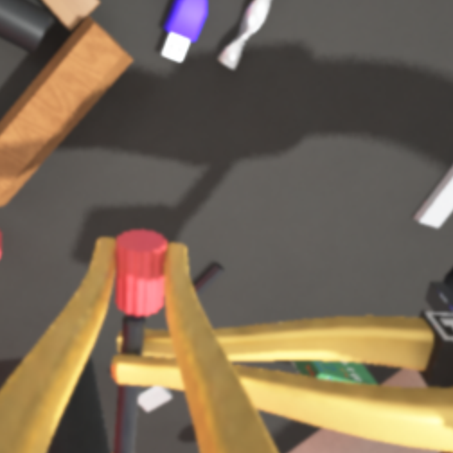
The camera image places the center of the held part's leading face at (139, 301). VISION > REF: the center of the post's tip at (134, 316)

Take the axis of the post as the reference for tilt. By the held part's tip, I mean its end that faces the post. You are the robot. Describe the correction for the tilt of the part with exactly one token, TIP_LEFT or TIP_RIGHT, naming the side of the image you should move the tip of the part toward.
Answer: TIP_LEFT
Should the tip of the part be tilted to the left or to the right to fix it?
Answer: The tip should be tilted to the left.
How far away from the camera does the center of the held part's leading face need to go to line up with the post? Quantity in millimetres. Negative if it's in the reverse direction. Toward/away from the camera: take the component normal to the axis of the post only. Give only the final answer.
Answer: 1.1
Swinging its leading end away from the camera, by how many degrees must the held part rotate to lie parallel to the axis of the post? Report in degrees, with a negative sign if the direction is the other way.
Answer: -0.1
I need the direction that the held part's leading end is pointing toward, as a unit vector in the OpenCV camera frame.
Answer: [-0.04, 0.90, 0.43]
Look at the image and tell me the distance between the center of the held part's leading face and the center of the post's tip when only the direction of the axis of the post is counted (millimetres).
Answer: 6.6 mm
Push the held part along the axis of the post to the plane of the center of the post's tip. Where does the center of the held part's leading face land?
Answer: (137, 319)
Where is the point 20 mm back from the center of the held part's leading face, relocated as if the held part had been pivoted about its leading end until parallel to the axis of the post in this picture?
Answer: (144, 244)
